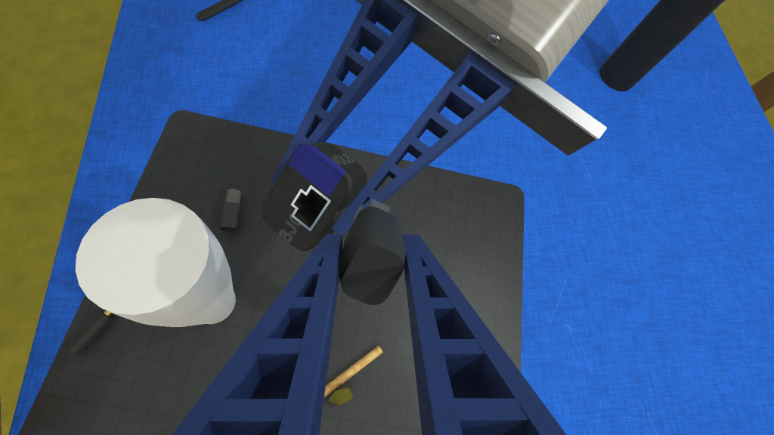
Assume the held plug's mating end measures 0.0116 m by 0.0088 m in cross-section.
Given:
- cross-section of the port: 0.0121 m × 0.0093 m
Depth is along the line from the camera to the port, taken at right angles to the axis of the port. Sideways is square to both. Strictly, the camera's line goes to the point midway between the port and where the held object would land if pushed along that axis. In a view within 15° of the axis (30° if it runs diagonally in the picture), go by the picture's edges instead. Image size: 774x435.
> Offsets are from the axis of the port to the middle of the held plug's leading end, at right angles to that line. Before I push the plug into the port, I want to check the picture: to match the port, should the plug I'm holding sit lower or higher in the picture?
higher
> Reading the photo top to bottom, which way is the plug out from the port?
Toward the bottom
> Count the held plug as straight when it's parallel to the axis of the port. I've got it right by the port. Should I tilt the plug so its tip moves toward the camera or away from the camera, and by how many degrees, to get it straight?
Tip toward the camera, 11°
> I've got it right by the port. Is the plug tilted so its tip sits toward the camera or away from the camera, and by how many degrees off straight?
Tip away from the camera, 11°
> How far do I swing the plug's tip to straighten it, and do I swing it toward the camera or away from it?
11°, toward the camera
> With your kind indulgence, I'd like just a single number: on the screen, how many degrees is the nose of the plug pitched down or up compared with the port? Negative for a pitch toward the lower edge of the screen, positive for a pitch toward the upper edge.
+14°
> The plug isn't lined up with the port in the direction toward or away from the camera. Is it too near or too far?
Too near
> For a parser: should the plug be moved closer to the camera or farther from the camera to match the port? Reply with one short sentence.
It should be moved farther from the camera.
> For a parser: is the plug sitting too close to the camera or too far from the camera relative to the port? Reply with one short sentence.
It is too close to the camera.
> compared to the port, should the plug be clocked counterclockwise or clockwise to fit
clockwise
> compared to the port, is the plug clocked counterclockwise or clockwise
counterclockwise
